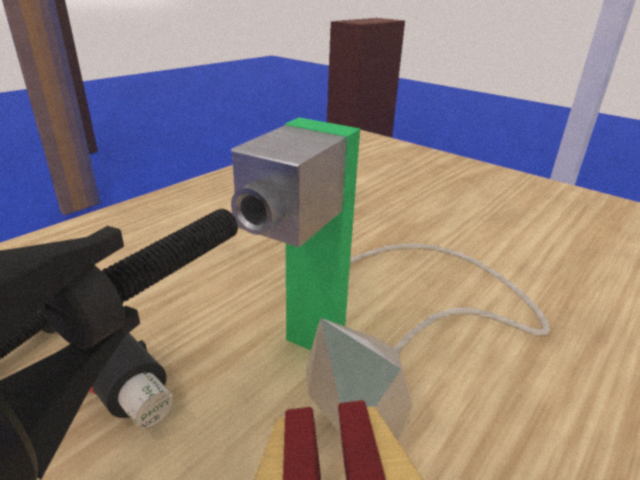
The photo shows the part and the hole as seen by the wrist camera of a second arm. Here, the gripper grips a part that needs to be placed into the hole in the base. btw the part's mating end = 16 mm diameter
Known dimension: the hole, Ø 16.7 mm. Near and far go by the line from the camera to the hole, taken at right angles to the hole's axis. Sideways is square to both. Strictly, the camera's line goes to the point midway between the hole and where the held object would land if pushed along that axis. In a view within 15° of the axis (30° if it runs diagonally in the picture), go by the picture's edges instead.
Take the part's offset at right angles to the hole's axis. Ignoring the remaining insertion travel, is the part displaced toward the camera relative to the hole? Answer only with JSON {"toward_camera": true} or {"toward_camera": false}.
{"toward_camera": false}
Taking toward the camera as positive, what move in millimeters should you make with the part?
7.3 mm
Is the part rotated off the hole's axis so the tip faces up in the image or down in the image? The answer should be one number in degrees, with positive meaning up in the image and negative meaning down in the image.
-2
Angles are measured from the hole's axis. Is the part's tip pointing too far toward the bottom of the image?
Yes
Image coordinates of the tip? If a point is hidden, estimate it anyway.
(226, 222)
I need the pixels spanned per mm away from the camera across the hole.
1.4
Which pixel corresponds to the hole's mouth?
(251, 212)
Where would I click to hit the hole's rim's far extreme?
(241, 218)
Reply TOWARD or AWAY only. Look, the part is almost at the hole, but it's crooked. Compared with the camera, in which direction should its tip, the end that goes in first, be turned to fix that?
AWAY
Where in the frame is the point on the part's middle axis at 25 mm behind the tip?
(190, 242)
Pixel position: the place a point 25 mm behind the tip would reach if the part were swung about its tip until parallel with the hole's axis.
(192, 243)
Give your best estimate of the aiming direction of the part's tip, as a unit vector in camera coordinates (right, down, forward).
[0.53, -0.41, 0.75]
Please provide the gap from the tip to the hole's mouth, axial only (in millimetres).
11.1
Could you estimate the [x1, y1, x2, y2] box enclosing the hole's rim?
[238, 196, 264, 226]
